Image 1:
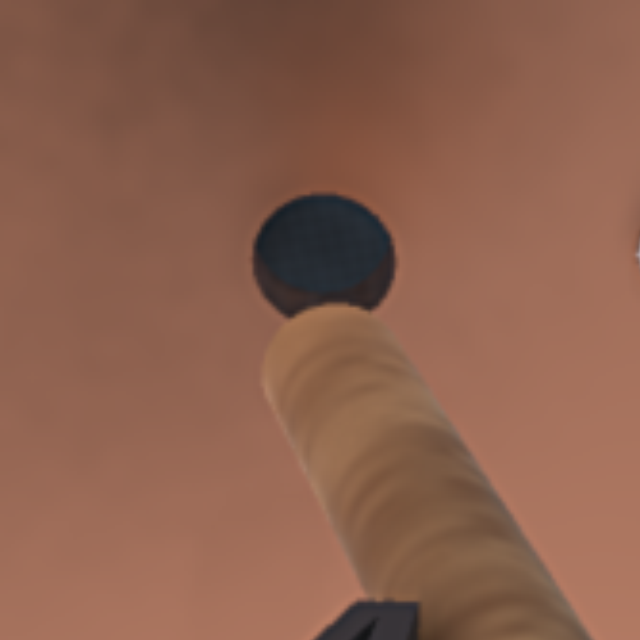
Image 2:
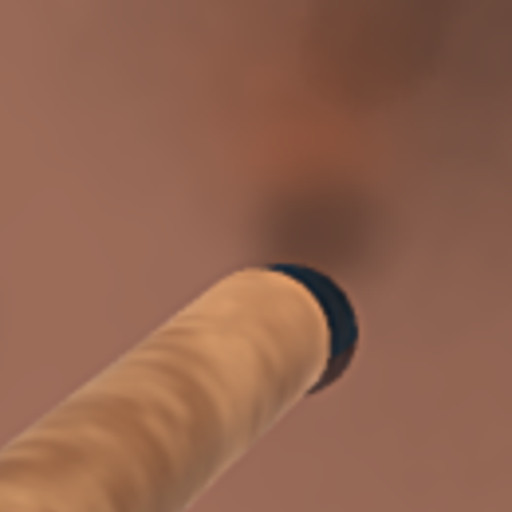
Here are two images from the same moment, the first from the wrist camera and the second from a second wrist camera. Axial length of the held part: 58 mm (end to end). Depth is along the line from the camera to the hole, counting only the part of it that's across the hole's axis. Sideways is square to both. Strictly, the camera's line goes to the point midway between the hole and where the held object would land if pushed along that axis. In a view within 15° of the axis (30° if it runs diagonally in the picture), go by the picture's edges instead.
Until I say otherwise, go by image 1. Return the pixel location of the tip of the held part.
(333, 370)
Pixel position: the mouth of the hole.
(324, 261)
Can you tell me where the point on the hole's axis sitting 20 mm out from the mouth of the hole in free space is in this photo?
(332, 364)
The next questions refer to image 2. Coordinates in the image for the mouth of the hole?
(289, 330)
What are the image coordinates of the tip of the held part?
(262, 337)
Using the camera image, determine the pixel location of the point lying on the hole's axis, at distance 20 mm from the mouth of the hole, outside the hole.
(243, 429)
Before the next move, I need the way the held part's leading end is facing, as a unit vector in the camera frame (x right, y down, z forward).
[0.25, -0.29, 0.92]
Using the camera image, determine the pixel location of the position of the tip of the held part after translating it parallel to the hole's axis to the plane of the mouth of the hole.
(288, 283)
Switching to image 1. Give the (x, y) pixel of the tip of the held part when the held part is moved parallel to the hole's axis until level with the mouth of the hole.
(328, 308)
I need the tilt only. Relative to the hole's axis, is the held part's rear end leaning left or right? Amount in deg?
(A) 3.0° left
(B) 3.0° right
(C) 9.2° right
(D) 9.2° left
C
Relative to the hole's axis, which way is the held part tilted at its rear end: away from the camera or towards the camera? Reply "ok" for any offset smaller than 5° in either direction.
ok
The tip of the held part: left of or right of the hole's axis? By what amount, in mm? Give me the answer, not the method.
0 mm
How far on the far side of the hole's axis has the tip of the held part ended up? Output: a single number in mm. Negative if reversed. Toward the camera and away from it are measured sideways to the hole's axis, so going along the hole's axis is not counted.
3
